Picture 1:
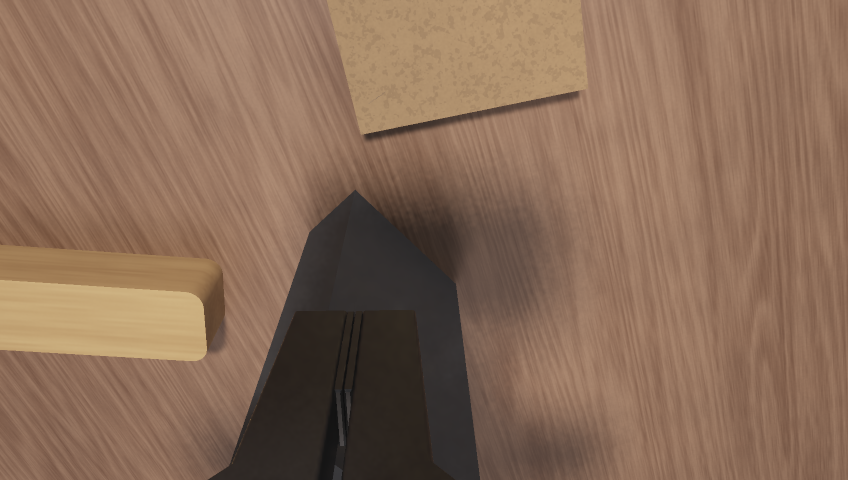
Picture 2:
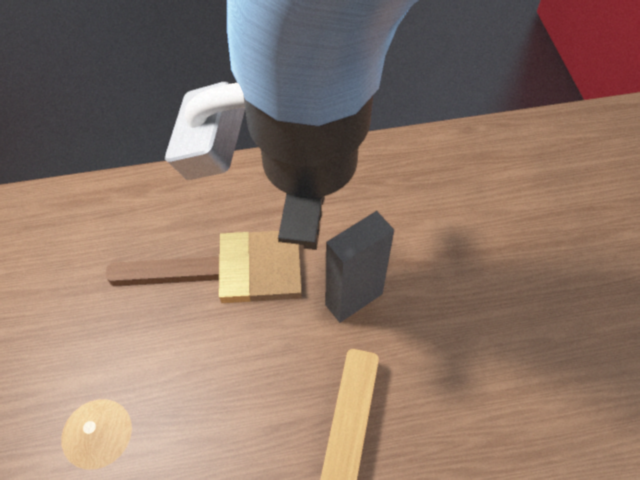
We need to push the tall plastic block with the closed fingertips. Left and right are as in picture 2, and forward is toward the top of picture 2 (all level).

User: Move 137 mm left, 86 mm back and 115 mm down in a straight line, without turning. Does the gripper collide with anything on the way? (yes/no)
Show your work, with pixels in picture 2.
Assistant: Path of the gripper's tip: [311, 238] to [150, 396]
Height above the table: 97 mm to -18 mm
After 167 mm, a finger hits the table at [167, 371].
Answer: yes
